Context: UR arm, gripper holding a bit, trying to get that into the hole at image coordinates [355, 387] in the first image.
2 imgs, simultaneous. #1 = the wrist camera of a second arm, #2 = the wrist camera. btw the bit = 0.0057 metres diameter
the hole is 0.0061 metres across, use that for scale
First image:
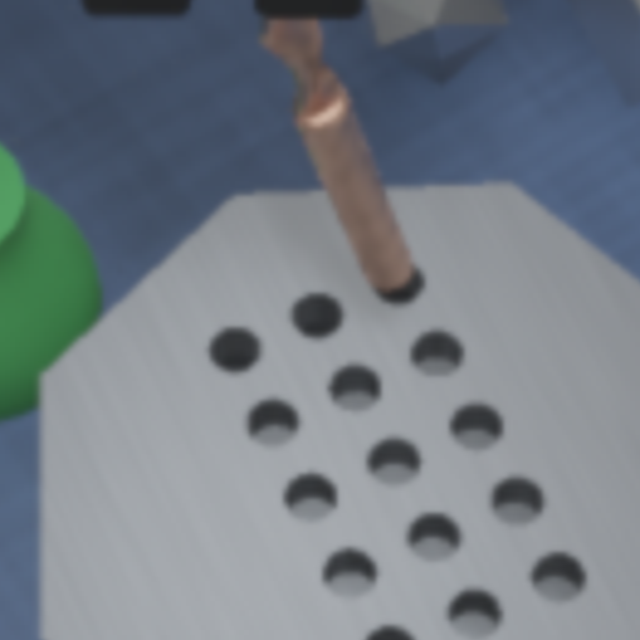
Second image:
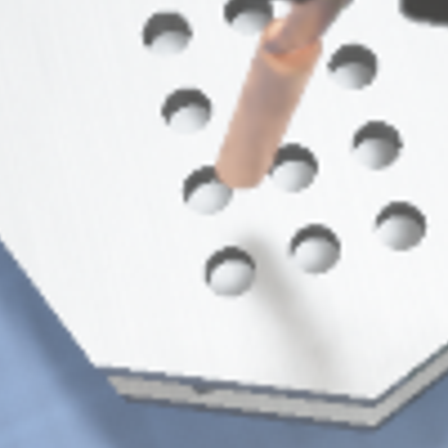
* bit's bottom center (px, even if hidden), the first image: (388, 269)
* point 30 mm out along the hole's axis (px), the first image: (352, 253)
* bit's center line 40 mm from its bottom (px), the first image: (309, 81)
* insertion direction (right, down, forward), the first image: [0.00, 0.38, 0.92]
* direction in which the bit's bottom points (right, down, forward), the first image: [0.19, 0.33, 0.92]
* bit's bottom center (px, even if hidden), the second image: (241, 167)
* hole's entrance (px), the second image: (292, 167)
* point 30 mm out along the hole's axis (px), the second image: (278, 79)
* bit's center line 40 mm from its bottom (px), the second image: (299, 24)
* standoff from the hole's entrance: 16.6 mm
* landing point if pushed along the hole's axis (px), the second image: (251, 209)
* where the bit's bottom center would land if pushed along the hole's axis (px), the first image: (388, 342)
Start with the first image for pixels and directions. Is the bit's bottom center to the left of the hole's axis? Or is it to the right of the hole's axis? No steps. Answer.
right
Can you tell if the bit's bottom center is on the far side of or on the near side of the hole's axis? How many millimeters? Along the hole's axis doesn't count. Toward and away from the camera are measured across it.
far side, 5.8 mm
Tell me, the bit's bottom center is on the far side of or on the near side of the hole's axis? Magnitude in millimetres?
far side, 5.8 mm
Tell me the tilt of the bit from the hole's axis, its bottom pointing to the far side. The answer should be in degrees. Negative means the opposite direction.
+3
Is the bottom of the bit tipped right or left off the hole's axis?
right
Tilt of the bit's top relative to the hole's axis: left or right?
left
